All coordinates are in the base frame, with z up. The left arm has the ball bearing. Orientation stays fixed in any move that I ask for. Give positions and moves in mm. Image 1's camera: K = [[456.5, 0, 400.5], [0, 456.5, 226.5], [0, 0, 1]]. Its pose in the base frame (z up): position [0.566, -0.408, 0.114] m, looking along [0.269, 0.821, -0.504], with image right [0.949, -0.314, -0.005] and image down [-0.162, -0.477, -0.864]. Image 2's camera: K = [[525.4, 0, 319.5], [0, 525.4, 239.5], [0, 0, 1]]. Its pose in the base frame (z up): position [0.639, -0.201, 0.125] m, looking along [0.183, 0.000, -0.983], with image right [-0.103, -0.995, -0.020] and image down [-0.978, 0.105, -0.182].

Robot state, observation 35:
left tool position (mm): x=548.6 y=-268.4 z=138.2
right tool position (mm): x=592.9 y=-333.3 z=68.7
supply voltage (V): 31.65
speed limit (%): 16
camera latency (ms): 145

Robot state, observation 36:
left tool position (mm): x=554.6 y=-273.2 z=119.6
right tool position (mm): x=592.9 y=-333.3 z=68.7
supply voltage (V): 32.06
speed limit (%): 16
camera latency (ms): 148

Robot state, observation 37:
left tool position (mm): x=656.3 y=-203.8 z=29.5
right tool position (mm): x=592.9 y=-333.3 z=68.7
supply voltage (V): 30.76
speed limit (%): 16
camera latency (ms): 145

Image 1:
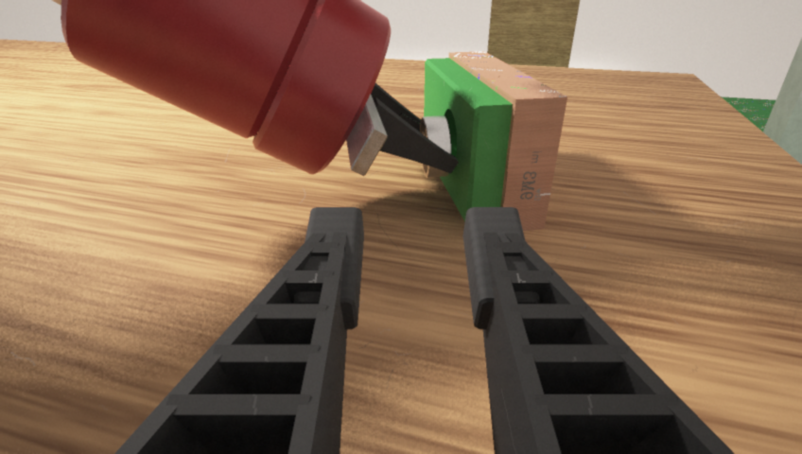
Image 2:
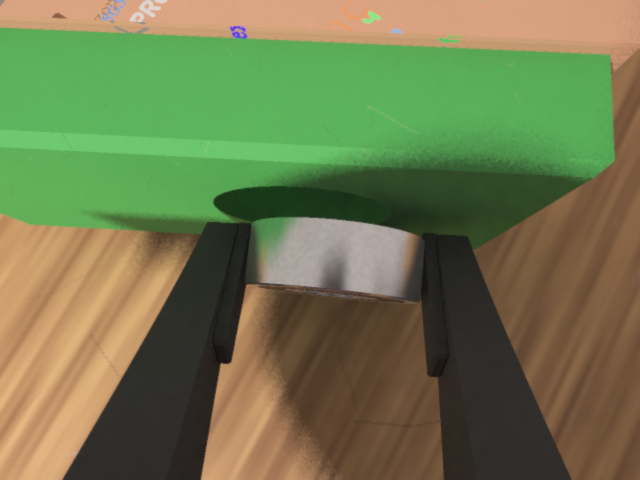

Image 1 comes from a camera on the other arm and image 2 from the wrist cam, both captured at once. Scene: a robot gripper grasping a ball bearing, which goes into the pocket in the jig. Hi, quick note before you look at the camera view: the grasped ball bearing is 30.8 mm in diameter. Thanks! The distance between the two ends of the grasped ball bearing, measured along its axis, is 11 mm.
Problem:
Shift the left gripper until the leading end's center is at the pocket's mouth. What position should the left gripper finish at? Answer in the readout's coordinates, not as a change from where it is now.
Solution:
x=661.1 y=-198.0 z=30.3
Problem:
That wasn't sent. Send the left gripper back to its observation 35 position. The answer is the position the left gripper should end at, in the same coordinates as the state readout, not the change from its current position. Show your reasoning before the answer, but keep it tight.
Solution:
Now at x=656.3 y=-203.8 z=29.5
Move by x=-107.7 y=-64.6 z=108.7
x: 656.3 - 107.7 = 548.6
y: -203.8 - 64.6 = -268.4
z: 29.5 + 108.7 = 138.2
=> x=548.6 y=-268.4 z=138.2
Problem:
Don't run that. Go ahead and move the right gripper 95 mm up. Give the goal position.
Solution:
x=592.9 y=-333.3 z=163.7
